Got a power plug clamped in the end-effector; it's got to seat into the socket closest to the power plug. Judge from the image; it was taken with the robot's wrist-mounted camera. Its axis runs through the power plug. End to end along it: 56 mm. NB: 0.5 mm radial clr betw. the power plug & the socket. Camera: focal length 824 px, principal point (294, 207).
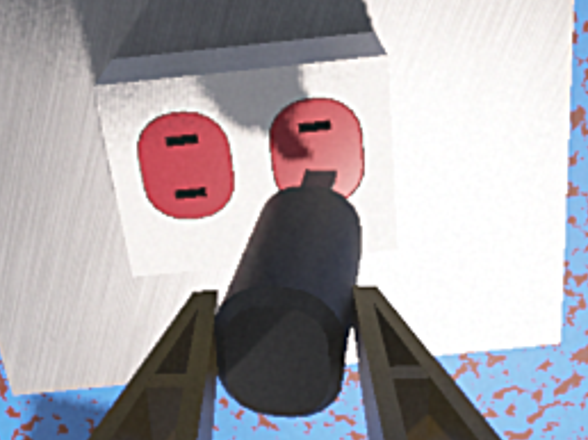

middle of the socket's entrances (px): (317, 153)
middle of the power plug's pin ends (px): (321, 201)
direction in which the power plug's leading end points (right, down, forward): [0.15, -0.42, 0.90]
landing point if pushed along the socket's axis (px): (317, 171)
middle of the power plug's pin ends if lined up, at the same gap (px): (321, 181)

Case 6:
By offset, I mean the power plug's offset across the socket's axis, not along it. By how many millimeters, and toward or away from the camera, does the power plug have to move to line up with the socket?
4.2 mm toward the camera.

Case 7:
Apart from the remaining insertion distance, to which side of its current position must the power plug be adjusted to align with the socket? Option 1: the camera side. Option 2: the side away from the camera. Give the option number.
1

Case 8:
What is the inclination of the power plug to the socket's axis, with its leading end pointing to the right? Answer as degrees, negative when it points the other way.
10
